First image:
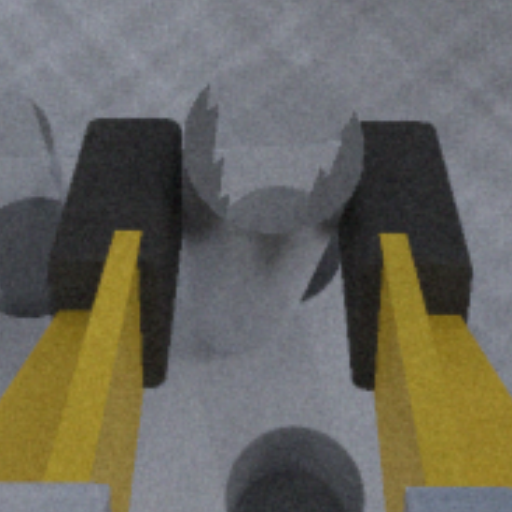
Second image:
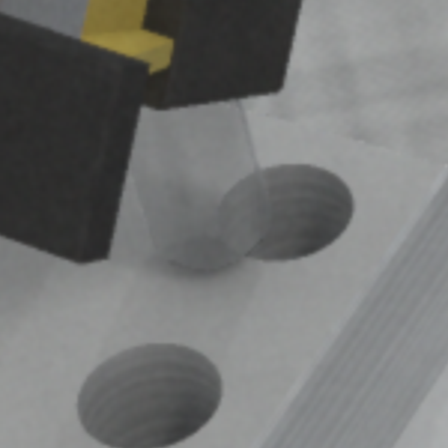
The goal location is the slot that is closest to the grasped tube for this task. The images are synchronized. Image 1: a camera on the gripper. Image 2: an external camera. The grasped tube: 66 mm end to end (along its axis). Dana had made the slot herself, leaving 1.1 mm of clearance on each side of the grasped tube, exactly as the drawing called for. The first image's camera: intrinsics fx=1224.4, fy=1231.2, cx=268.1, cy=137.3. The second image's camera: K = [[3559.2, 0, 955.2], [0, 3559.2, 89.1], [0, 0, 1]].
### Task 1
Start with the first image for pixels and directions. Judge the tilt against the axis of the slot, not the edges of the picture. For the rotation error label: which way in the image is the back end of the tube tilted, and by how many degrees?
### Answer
Right, 4°
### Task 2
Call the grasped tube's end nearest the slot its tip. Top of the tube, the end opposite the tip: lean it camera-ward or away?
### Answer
Away
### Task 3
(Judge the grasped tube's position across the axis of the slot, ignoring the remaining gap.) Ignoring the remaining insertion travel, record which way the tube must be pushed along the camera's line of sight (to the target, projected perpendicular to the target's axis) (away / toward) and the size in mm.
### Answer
Away, 9 mm
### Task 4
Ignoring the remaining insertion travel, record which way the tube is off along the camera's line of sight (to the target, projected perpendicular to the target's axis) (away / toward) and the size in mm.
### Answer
Toward, 9 mm
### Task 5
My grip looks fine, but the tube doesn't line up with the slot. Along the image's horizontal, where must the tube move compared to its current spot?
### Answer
To the right of it.
